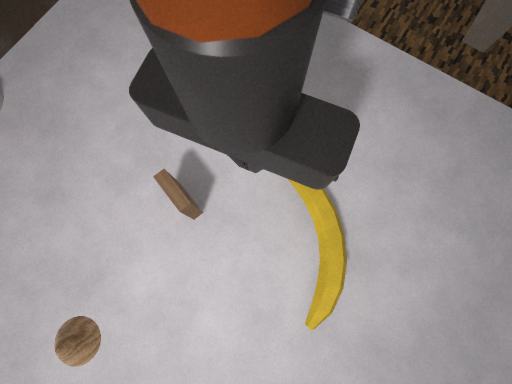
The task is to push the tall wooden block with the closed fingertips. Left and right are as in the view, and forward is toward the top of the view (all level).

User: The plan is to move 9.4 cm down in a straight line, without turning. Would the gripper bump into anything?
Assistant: Yes
